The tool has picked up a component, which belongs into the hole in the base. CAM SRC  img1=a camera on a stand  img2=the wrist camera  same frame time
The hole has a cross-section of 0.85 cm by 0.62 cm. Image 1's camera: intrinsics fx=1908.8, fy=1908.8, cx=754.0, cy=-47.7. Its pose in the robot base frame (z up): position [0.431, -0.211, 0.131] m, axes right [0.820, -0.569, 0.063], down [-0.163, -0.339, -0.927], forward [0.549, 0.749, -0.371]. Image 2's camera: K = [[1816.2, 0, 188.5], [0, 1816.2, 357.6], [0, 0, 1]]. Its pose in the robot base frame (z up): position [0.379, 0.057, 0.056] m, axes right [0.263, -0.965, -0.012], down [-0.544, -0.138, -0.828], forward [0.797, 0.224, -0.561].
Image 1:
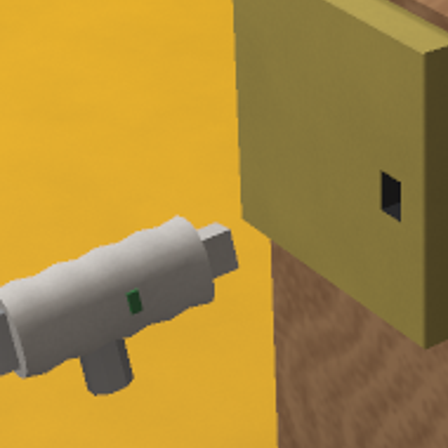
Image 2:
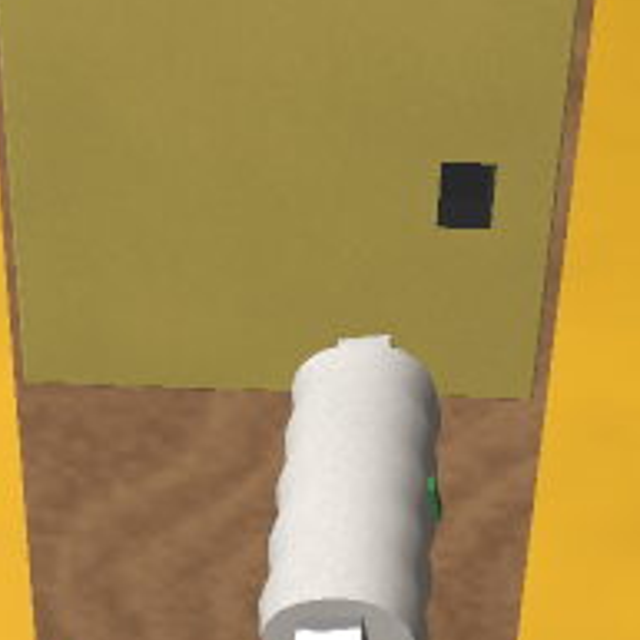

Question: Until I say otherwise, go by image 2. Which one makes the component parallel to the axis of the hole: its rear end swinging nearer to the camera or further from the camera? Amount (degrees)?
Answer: Nearer, 5 deg

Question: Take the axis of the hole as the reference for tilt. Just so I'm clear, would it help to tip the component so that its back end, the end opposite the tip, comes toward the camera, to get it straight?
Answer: Yes

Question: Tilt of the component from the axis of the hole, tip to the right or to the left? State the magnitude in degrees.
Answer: Right, 4 deg

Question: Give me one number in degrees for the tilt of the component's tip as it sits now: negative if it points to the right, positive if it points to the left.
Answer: -4°

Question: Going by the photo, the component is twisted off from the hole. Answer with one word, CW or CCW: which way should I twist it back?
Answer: CW

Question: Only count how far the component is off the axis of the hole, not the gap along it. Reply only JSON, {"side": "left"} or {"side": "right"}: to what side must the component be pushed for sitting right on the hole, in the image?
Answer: {"side": "right"}

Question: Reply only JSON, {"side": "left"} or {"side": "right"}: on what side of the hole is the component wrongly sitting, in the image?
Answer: {"side": "left"}

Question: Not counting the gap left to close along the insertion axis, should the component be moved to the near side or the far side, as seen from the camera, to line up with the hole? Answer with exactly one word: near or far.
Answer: near

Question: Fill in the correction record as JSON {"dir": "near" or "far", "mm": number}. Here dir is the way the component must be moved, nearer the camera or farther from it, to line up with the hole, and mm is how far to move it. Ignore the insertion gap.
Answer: {"dir": "near", "mm": 3.7}

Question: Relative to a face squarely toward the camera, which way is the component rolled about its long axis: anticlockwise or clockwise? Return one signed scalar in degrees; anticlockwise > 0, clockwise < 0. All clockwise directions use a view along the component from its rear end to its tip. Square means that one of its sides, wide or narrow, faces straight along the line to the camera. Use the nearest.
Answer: 14
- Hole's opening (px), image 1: (390,196)
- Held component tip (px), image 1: (228,245)
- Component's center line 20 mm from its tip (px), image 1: (122,288)
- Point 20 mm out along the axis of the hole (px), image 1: (297,231)
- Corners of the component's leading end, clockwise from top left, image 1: (217,222), (230,229), (239,268), (226,260)
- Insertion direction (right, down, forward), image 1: [0.70, -0.23, 0.68]
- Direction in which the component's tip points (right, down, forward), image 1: [0.75, -0.28, 0.60]
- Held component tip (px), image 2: (370,364)
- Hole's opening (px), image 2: (466,196)
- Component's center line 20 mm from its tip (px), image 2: (357,497)
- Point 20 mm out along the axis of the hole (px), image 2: (476,289)
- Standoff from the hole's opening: 27.4 mm
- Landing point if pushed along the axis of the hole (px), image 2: (368,231)
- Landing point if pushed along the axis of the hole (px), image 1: (356,197)
